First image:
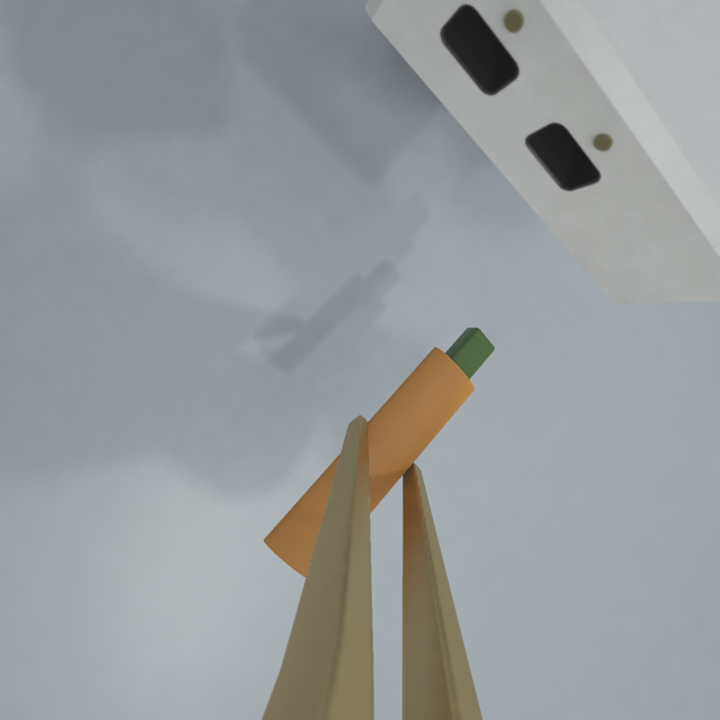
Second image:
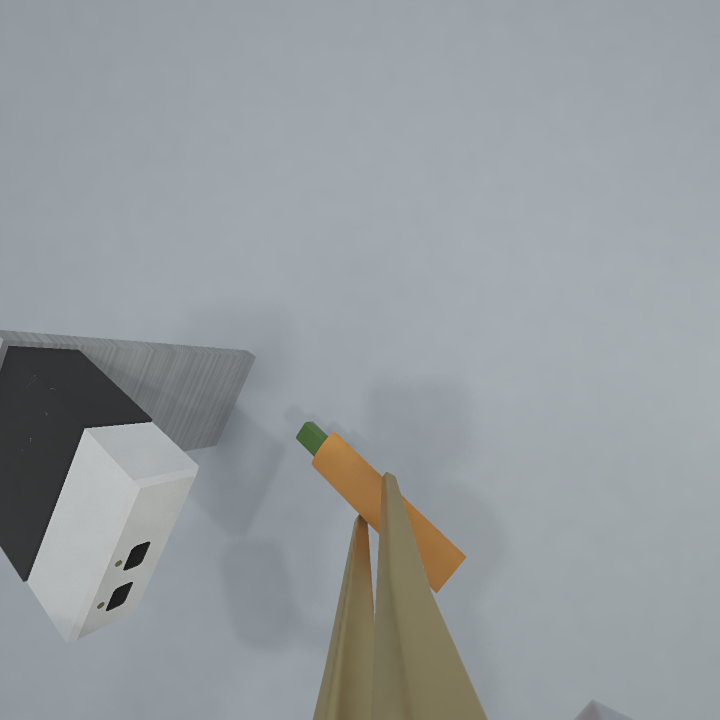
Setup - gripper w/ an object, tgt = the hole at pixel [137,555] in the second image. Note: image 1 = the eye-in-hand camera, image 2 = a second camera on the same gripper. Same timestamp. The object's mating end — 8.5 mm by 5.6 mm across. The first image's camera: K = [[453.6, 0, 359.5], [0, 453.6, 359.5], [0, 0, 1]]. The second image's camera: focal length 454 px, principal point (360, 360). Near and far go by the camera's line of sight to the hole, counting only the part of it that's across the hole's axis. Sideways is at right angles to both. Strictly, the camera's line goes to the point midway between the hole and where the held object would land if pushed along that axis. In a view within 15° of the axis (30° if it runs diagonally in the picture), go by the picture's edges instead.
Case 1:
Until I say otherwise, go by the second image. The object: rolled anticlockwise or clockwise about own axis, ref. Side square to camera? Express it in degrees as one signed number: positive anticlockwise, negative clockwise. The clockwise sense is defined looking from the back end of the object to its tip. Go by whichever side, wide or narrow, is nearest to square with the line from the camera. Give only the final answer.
+28

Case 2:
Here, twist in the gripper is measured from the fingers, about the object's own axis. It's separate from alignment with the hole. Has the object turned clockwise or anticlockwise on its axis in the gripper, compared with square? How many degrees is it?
0°

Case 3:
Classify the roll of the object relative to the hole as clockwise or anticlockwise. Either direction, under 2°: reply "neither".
neither

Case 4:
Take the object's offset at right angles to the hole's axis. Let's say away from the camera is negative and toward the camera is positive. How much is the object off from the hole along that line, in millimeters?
-23.7 mm

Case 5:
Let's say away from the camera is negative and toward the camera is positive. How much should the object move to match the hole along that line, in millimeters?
+23.7 mm

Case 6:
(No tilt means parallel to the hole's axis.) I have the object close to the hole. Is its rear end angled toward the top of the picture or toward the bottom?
Bottom

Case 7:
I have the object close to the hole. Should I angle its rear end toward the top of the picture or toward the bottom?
Top

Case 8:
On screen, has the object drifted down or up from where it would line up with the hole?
Up
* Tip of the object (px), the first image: (481, 338)
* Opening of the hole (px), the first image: (562, 159)
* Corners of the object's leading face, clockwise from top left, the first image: (467, 327), (478, 327), (496, 349), (484, 348)
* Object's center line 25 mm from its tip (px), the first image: (421, 407)
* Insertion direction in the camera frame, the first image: [0.59, -0.79, 0.14]
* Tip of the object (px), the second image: (304, 429)
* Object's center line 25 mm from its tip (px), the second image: (347, 472)
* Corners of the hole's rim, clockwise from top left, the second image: (133, 547), (150, 540), (140, 564), (122, 571)
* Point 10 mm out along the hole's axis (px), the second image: (156, 578)
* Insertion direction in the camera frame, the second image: [-0.76, -0.48, 0.43]
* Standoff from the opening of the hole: 0.6 mm
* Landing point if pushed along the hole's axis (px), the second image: (302, 428)
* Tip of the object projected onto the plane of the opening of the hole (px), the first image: (482, 336)
